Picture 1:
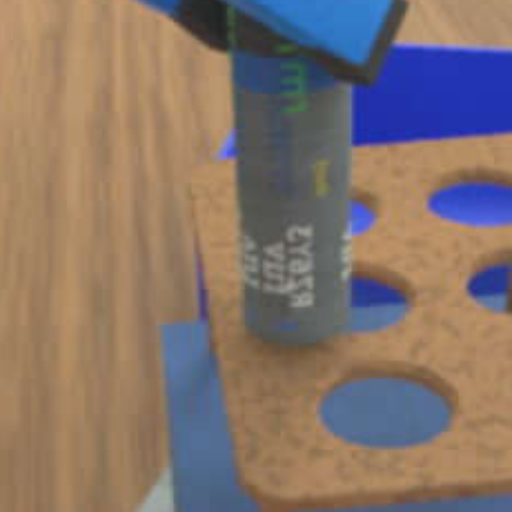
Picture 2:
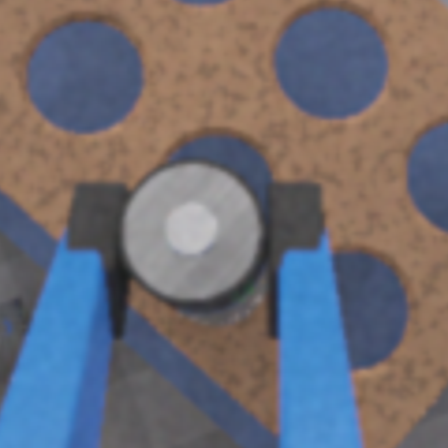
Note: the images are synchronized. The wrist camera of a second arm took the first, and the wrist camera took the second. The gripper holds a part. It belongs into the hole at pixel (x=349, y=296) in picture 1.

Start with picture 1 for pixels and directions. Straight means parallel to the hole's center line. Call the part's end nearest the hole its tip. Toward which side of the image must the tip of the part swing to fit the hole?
Left
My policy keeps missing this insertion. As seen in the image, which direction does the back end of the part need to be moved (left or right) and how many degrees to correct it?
Right, 2 degrees
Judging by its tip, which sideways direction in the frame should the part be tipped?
Left
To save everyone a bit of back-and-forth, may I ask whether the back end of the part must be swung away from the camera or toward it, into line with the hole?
Toward
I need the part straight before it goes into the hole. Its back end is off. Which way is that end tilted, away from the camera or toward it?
Away from the camera.
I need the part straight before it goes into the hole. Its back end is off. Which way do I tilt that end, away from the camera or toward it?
Toward the camera.
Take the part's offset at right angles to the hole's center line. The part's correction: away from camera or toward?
Away from the camera.
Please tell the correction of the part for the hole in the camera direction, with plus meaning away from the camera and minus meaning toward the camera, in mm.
+11.1 mm
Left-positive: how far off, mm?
9.1 mm
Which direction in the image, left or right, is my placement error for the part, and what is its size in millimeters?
Left, 9.1 mm
